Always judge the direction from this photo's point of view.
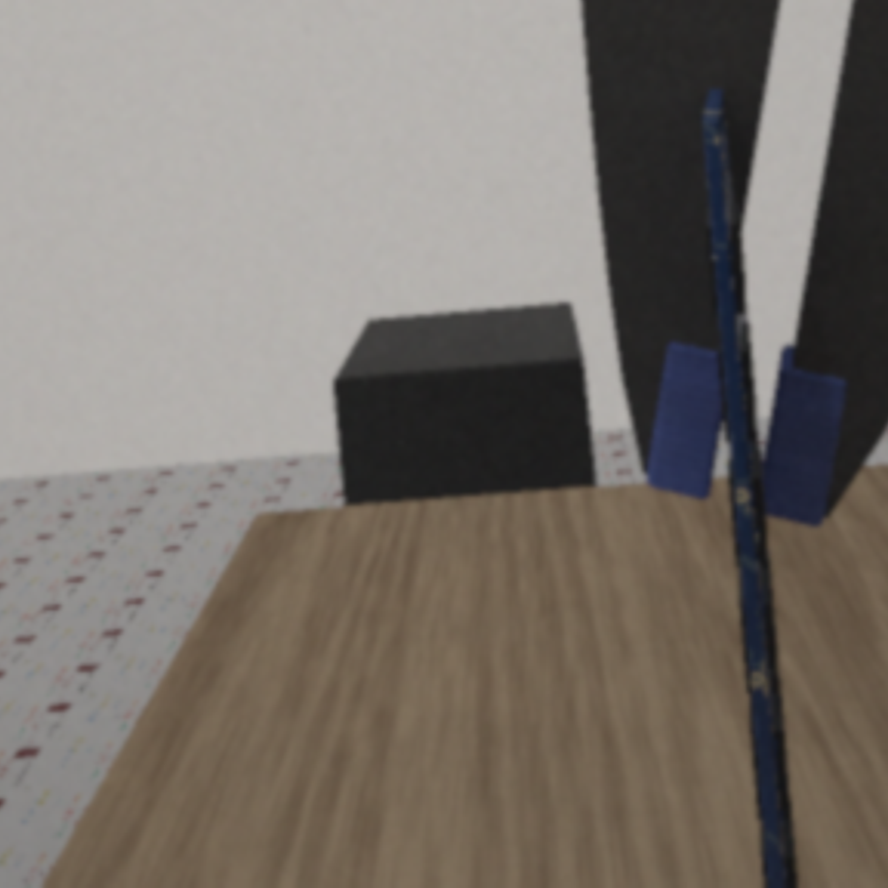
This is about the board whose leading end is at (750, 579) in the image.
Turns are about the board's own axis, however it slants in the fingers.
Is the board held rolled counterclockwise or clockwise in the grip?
counterclockwise

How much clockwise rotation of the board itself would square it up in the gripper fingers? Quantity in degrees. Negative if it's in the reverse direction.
14.0
